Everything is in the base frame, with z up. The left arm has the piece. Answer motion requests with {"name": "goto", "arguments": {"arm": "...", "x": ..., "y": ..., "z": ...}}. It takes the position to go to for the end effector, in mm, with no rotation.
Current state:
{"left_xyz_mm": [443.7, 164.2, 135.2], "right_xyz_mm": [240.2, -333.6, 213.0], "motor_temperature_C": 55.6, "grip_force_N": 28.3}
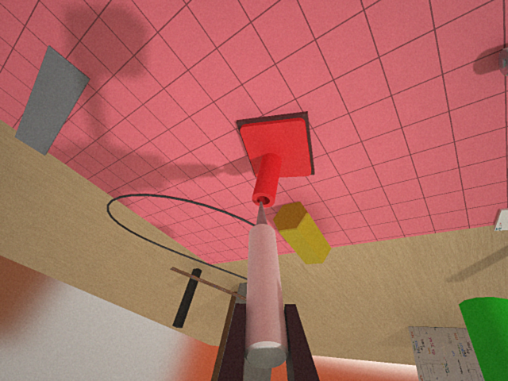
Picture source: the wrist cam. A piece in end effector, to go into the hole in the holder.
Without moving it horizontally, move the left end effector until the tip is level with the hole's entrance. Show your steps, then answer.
Now at [443.7, 164.2, 135.2]
Move by [0.0, 0.0, -0.5]
x: 443.7 + 0.0 = 443.7
y: 164.2 + 0.0 = 164.2
z: 135.2 - 0.5 = 134.7
So: {"name": "goto", "arguments": {"arm": "left", "x": 443.7, "y": 164.2, "z": 134.7}}
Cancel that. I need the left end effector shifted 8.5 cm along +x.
{"name": "goto", "arguments": {"arm": "left", "x": 528.7, "y": 164.2, "z": 135.2}}
